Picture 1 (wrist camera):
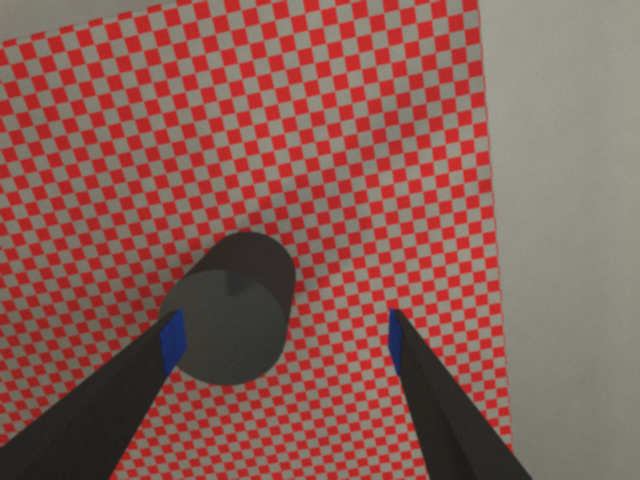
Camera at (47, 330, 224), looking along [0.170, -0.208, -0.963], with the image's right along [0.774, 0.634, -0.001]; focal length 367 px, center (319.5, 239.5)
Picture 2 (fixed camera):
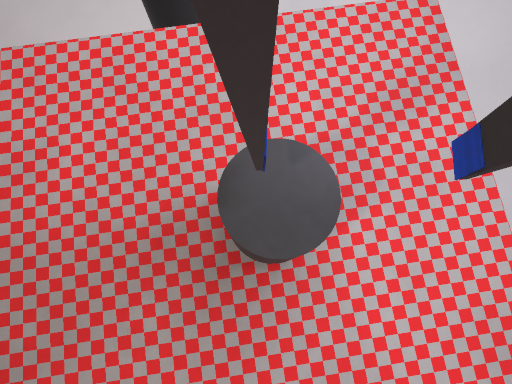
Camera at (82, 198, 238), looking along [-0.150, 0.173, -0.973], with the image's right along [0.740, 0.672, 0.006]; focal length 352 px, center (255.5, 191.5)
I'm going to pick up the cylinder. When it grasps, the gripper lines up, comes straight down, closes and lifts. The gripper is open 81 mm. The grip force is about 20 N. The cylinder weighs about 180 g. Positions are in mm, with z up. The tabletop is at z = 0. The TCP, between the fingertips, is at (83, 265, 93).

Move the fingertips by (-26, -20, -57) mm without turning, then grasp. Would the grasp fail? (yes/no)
no

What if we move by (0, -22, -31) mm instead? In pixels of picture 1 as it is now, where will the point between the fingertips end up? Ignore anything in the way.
(265, 326)

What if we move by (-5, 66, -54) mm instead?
(368, 176)

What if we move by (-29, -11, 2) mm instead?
(209, 307)

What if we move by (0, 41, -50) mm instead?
(344, 222)

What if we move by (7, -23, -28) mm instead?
(274, 339)

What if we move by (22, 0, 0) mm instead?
(329, 358)

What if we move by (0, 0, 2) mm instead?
(286, 329)

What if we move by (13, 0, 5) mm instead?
(311, 353)
